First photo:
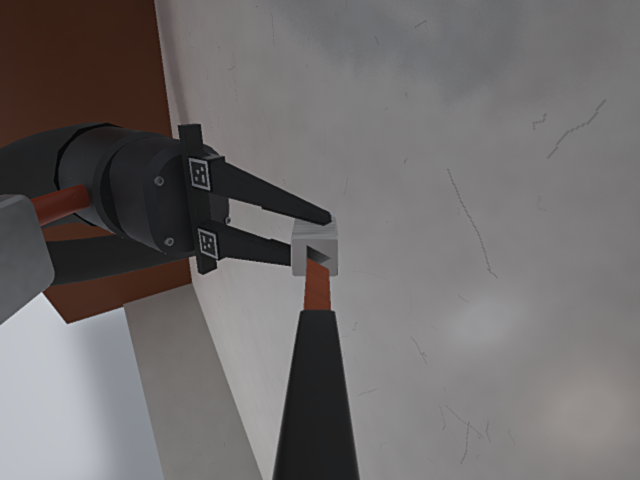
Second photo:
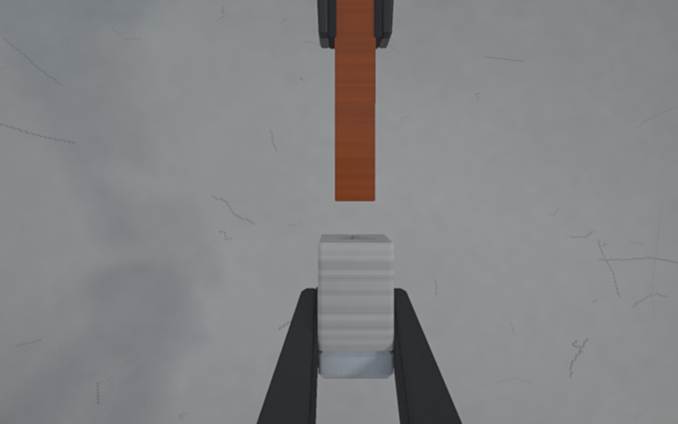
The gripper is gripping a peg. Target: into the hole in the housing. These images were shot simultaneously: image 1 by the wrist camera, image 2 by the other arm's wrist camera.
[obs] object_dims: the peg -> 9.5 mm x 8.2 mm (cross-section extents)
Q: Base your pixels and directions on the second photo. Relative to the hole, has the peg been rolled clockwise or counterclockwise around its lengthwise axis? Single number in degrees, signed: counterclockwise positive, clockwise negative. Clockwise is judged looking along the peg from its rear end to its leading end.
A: 0
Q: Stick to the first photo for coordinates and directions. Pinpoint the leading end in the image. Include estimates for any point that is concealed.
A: (314, 268)
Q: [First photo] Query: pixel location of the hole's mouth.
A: (314, 258)
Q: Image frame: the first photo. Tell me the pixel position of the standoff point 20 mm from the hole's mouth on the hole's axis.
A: (314, 284)
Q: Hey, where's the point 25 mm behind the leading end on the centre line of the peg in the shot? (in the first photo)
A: (313, 307)
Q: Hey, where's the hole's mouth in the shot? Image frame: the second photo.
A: (354, 238)
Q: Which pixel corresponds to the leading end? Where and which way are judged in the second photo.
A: (354, 201)
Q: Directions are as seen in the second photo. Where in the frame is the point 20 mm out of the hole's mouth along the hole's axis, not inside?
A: (354, 155)
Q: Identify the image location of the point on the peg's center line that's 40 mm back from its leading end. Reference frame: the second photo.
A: (354, 32)
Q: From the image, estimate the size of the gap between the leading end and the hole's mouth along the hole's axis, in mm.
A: 9.0 mm
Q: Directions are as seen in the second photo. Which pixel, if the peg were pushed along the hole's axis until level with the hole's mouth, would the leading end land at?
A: (354, 238)
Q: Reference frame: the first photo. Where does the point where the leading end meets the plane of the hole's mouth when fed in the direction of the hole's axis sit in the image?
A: (314, 258)
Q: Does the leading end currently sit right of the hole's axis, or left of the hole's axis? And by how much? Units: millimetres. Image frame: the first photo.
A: 0.0 mm
